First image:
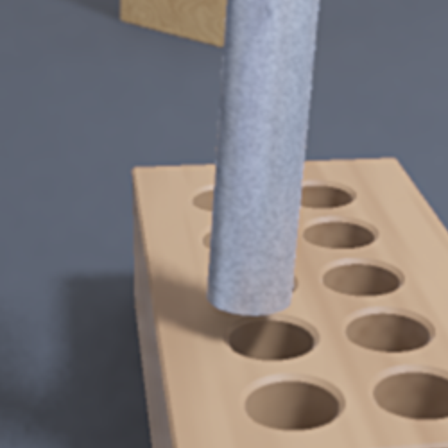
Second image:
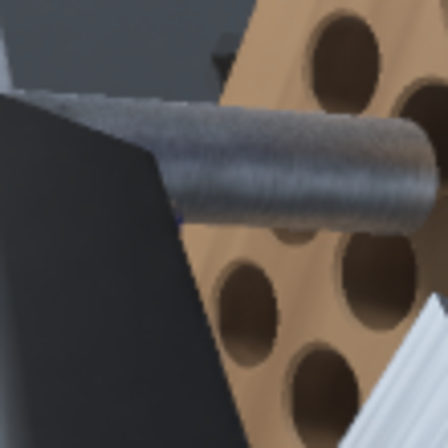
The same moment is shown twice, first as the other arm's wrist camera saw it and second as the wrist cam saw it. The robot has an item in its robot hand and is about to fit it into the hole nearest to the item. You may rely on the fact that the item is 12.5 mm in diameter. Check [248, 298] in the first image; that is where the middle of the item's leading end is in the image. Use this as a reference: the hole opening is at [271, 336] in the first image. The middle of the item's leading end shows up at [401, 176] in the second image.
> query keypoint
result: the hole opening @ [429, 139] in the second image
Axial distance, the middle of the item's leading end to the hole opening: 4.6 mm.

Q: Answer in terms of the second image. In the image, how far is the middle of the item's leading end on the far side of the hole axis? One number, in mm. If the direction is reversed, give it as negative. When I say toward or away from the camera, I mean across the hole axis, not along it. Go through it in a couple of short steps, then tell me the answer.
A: The second image: leading end at [401, 176], hole at [429, 139]
The first image: leading end at [248, 298], hole at [271, 336]
Let g be the gap along the axis, d the offset away from the second image's camera, and s the offset downward in the second image
s ≈ 4.4 mm
In the second image it looks 2.6 mm out along the axis: 0.73 g + 0.68 d - 0.01 s = 2.6
In the first image it looks -3.4 mm across the axis (right is positive): 0.82 d - 0.57 s = -3.4
Solving: g = 4.6 mm, d = -1.1 mm
Answer: -1.1
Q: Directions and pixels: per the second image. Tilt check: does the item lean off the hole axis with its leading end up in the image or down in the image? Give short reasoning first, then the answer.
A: Leading end at [401, 176]
20 mm back along its center line: [241, 166]
If it were straight, that would be at [253, 159]
The difference has a component of 8.9 px down in the image
At about 9.62 px/mm, that's 8.9 / 9.62 = 0.9 mm
Its tail end leans asin(0.9 / 20) = 3° that way, so its leading end points up in the image
Answer: up
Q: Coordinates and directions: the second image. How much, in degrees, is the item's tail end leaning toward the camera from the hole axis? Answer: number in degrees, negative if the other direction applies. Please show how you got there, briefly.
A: If it were straight, the item would be seen about 48° from end-on
It's seen about 54° from end-on
Its tail end leans 54 - 48 = 6° away from the camera, so its leading end points toward the camera
Answer: -6
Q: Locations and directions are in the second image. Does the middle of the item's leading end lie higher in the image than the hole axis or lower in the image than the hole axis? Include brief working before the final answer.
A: Leading end at [401, 176], hole at [429, 139]
Gap along the axis ≈ 4.6 mm
Pushed straight in, it lands at [433, 180]
Its miss has a component of 40.2 px down in the image
Scale that way ≈ 9.11 px/mm
Offset = 40.2 / 9.11 = 4.4 mm
Answer: lower
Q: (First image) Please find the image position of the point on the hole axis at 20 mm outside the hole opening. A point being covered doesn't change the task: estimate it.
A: [274, 209]
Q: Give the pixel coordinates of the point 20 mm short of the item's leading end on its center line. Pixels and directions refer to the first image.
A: [259, 166]
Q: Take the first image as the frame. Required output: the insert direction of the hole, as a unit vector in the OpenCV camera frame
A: [-0.04, 0.93, 0.37]
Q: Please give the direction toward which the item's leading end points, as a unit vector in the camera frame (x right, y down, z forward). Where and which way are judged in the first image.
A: [-0.09, 0.96, 0.28]
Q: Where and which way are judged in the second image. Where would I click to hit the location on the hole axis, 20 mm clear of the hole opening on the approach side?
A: [285, 120]
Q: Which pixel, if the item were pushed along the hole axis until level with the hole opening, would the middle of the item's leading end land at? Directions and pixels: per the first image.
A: [248, 326]
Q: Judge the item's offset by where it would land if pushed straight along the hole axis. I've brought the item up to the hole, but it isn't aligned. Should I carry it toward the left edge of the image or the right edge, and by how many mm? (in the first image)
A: The right edge, 3.4 mm
